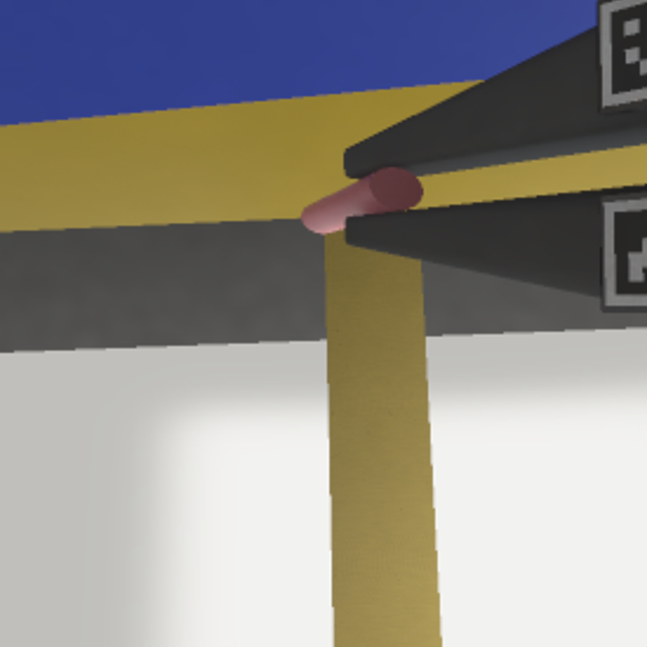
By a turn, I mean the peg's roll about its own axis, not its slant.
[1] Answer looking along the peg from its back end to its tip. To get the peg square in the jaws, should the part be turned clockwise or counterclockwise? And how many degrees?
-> counterclockwise, 10°
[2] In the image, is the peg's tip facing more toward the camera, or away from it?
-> away
